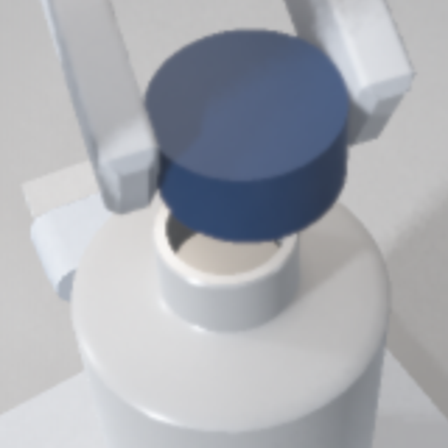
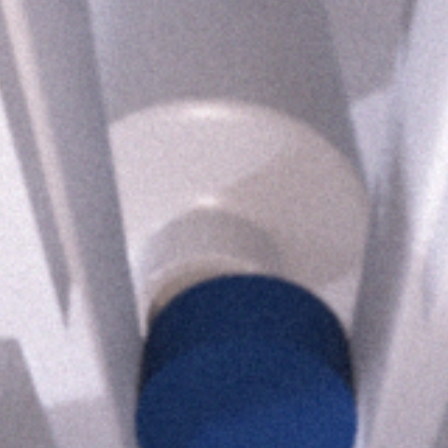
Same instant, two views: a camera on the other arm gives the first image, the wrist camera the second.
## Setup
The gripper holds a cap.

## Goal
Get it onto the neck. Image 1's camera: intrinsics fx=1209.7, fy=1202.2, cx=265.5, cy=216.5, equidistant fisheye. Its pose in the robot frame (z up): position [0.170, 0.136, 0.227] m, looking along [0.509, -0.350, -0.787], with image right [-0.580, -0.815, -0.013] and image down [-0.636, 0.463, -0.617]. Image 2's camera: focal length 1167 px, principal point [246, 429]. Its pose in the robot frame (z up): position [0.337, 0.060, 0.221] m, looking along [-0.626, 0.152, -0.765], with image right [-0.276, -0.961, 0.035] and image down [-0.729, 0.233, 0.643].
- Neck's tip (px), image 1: [226, 225]
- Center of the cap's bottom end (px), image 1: [251, 166]
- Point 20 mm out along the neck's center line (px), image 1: [219, 125]
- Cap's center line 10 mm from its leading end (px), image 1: [246, 115]
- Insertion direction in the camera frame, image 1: [0.01, 0.62, 0.79]
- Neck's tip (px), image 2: [210, 324]
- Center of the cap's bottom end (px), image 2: [246, 359]
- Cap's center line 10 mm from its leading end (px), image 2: [246, 413]
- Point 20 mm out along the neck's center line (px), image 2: [212, 425]
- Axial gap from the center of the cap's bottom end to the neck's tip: 9.3 mm
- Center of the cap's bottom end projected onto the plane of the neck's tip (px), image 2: [243, 315]
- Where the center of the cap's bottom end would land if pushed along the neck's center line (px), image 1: [252, 211]

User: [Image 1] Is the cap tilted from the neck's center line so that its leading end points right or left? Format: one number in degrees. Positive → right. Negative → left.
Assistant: 2

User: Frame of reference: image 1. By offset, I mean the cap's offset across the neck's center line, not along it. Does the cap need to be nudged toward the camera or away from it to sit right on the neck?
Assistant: Toward it

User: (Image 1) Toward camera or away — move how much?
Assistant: 2.3 mm toward the camera.

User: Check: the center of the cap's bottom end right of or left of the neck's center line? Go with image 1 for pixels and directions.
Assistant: Right

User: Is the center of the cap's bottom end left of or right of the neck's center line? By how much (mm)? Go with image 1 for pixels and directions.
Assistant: Right, 3.7 mm

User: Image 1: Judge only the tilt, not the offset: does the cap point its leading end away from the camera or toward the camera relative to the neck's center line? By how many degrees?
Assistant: Away, 1 degree
